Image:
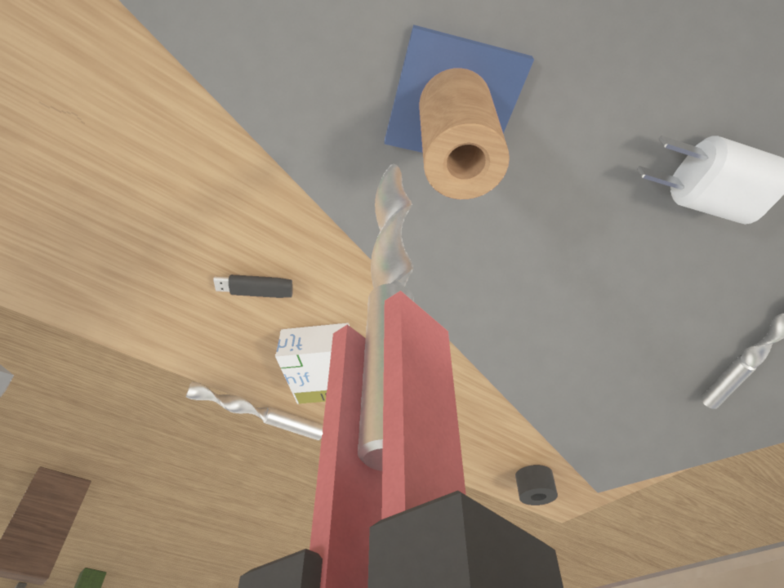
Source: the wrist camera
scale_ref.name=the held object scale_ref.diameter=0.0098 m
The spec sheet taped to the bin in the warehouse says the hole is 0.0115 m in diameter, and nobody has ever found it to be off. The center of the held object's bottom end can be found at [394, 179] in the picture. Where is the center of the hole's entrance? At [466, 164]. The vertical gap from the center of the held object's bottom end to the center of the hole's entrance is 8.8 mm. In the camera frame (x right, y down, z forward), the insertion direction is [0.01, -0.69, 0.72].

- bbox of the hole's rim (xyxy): [446, 146, 486, 181]
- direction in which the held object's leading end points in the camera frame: [0.02, -0.70, 0.71]
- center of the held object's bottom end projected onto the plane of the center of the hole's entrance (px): [394, 163]
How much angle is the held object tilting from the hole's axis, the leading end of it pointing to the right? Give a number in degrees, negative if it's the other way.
+1
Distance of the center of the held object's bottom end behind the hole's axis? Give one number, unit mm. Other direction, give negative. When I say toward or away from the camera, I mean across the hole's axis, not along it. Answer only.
-3.2
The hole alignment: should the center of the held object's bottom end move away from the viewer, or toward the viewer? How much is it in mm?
away, 3.2 mm
